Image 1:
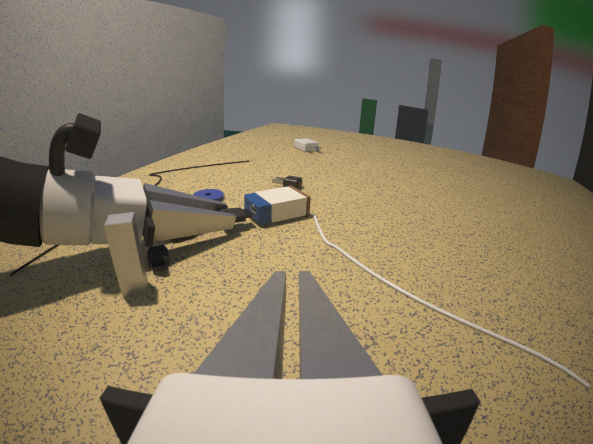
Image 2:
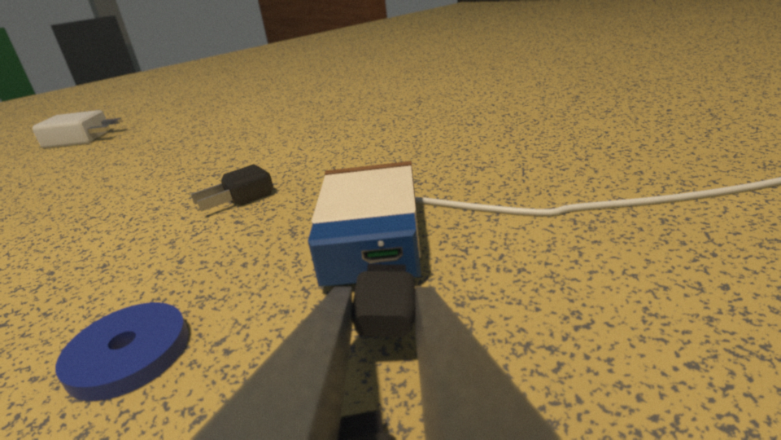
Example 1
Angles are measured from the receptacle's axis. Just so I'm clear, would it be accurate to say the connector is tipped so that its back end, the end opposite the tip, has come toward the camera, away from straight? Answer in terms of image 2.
Yes
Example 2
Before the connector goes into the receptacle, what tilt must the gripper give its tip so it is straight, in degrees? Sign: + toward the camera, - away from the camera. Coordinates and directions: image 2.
+5°
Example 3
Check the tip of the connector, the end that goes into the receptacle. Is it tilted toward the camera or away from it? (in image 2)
Away from it
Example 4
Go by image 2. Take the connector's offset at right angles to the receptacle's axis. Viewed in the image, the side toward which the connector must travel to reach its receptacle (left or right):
Left
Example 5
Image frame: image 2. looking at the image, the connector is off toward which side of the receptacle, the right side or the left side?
the right side
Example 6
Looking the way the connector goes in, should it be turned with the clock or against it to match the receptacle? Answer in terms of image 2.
Against it
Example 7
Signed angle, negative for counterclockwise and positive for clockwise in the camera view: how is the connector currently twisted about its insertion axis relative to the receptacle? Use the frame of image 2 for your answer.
7°
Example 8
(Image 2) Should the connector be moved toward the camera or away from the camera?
toward the camera
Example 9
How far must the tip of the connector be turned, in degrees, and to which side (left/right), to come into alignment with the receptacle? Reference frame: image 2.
2 degrees, left
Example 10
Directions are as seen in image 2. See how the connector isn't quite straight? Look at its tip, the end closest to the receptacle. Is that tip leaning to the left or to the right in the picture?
Right
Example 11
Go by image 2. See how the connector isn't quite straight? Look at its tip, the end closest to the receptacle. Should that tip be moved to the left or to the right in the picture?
Left
